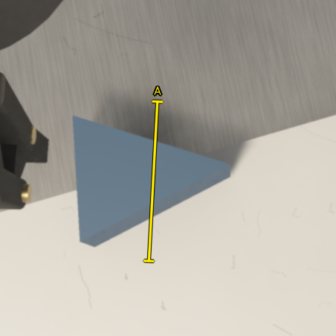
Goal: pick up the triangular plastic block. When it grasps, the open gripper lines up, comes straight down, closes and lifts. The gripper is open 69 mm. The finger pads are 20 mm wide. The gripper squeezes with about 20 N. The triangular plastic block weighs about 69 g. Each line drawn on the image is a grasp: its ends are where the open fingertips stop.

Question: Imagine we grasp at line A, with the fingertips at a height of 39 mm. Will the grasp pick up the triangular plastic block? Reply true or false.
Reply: true
